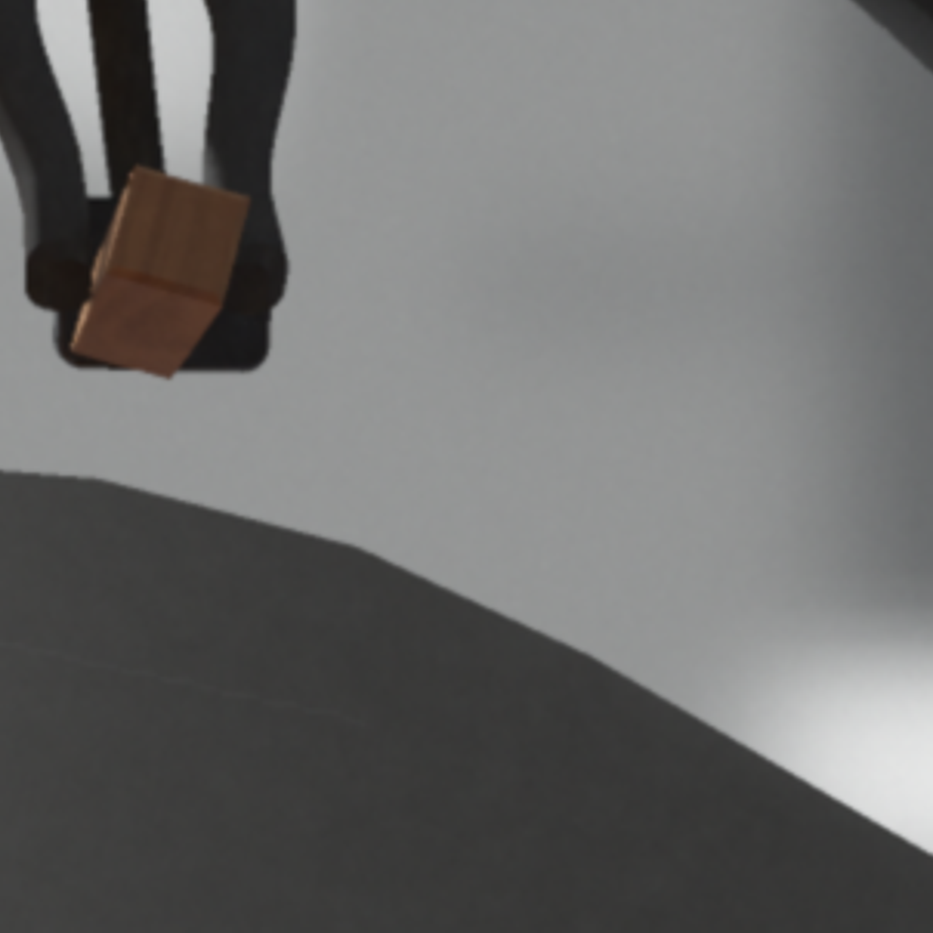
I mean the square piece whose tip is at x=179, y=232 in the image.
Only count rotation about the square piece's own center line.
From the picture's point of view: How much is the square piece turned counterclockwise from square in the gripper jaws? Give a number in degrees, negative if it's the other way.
-14
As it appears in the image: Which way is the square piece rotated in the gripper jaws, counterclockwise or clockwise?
Clockwise
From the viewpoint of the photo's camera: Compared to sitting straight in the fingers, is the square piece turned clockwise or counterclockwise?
Clockwise
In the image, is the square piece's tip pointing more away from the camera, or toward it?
Toward
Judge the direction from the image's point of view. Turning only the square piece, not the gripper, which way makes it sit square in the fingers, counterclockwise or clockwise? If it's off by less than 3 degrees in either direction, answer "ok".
Counterclockwise
